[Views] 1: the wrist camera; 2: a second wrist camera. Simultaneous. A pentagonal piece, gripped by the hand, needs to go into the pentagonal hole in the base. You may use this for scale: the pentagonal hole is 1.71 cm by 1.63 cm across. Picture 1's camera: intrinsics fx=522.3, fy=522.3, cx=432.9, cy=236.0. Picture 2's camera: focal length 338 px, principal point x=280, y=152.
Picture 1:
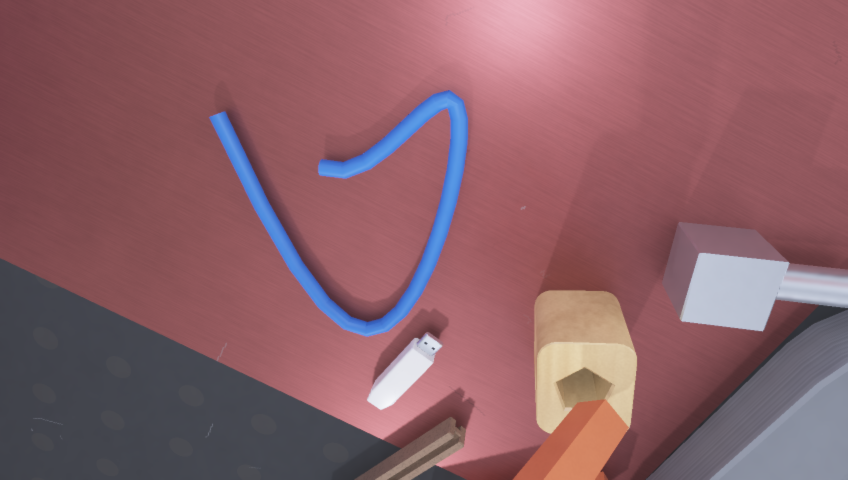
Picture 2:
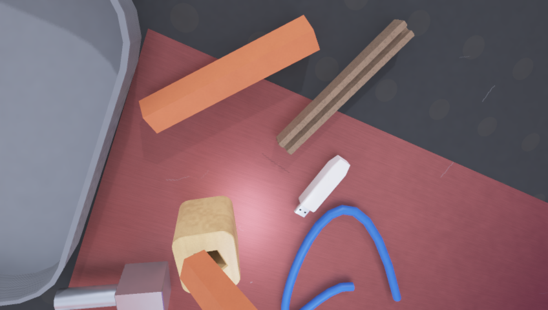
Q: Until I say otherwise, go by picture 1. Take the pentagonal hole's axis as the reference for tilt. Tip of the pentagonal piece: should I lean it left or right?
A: Left.
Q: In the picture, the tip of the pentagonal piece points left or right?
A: right
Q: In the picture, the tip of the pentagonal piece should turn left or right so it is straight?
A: left
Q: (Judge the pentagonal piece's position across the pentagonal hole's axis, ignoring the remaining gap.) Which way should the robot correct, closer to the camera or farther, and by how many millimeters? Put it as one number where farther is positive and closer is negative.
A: -6.7 mm
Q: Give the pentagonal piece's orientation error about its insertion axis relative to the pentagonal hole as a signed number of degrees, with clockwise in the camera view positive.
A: 5°
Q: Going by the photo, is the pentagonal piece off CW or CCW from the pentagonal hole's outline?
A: It's off 5° CW.
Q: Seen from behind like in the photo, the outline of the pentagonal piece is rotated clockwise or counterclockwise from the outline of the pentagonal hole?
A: clockwise
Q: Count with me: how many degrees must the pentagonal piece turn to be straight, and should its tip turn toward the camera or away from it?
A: 10 degrees, toward the camera.
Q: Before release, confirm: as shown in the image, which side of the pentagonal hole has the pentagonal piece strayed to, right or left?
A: Right
